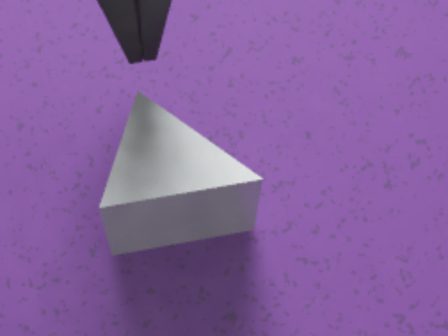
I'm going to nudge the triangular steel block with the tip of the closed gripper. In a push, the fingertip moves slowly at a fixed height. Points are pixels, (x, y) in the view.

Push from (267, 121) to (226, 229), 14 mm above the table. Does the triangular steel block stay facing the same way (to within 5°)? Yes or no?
No
